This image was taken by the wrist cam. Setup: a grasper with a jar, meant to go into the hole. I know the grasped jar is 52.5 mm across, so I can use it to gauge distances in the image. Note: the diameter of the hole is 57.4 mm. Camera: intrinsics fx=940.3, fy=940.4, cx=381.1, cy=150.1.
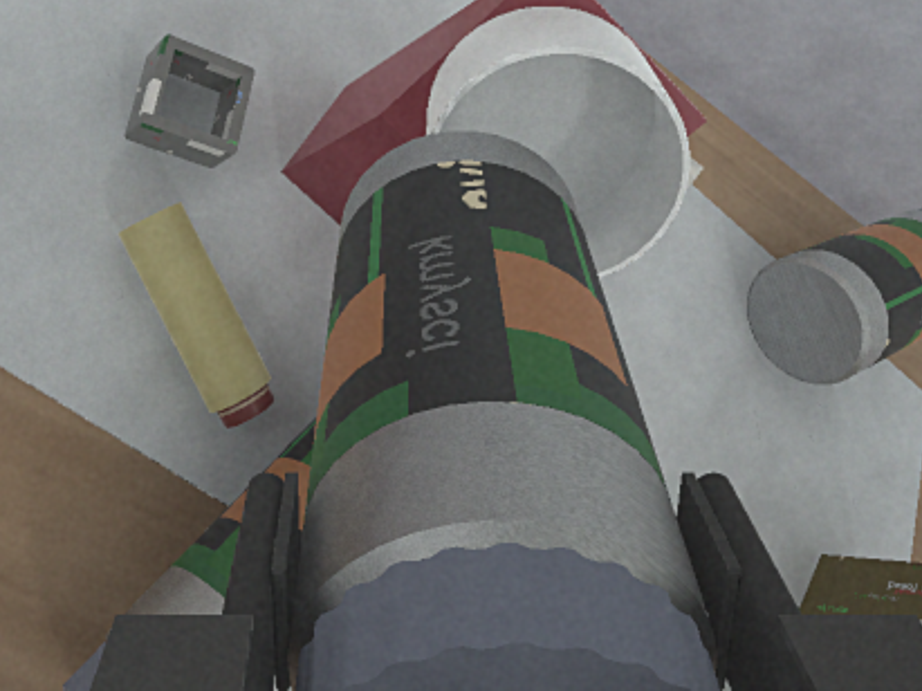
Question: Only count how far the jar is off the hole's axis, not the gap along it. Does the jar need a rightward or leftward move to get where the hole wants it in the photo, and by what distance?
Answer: Rightward, 23 mm

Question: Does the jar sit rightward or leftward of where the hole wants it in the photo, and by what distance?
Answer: Leftward, 23 mm

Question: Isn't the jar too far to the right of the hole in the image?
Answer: No

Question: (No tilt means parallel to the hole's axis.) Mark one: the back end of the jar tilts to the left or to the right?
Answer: right

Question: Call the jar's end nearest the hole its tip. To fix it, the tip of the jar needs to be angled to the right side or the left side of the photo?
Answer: It needs to be angled to the right side.

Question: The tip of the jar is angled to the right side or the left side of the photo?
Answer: It is angled to the left side.

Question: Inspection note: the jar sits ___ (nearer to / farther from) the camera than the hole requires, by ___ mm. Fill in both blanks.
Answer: Farther from, 6 mm

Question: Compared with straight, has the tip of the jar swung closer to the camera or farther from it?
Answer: closer

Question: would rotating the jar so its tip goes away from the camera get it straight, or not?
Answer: yes
